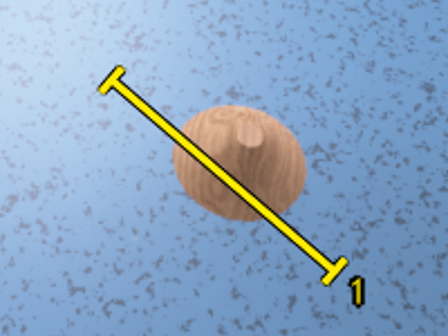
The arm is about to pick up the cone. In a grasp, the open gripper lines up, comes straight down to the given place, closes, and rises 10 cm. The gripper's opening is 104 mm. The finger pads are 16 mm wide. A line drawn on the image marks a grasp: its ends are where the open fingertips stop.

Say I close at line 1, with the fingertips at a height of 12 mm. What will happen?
It slips out as the fingers close.
